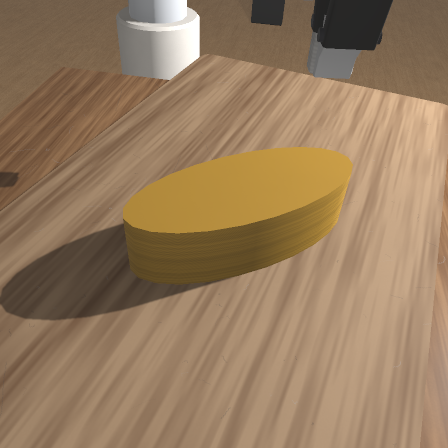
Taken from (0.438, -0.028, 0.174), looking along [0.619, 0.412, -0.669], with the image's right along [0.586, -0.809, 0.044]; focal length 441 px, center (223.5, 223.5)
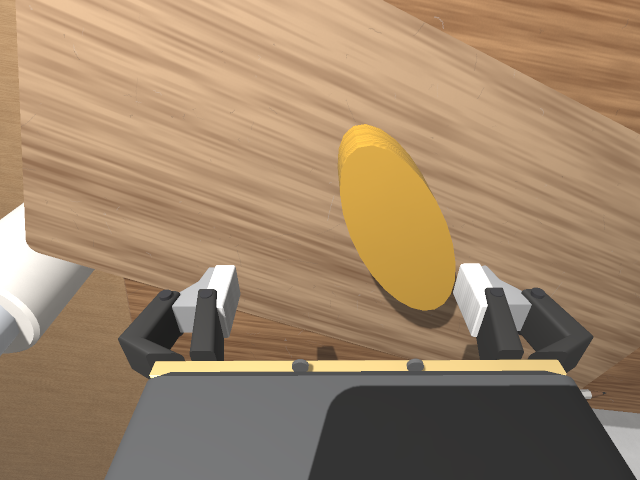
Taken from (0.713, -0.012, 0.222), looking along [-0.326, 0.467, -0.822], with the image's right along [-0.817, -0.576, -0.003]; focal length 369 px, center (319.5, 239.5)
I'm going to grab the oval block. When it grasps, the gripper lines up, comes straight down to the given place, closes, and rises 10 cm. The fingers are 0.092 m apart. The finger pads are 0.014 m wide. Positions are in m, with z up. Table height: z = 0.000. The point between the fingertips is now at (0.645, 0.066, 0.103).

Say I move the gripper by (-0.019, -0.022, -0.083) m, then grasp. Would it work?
Yes

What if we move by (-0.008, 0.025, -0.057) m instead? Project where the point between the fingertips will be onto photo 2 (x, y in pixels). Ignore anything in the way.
(326, 248)

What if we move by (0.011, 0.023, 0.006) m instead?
(294, 311)

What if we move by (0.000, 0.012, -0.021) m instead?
(329, 266)

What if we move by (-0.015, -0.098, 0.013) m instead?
(602, 117)

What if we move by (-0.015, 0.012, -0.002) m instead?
(356, 307)

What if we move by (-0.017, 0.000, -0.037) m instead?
(369, 247)

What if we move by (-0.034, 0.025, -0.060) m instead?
(359, 265)

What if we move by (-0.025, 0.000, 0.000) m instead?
(391, 304)
